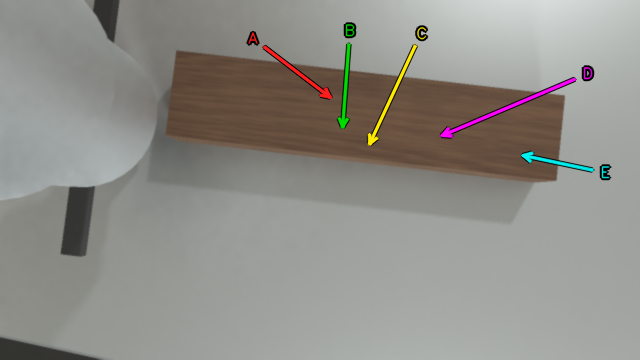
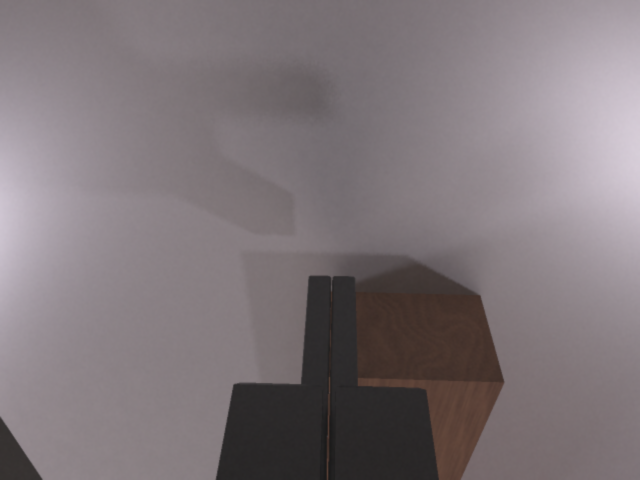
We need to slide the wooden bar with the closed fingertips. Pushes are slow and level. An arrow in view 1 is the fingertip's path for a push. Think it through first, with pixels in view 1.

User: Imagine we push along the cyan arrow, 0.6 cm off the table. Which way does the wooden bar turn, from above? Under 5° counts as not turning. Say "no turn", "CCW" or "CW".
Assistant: Center of mass: [363, 119]
Path: [592, 170] to [523, 155]
The line of the push goes through the center of mass.
That leaves almost no lever to turn it.
Answer: no turn
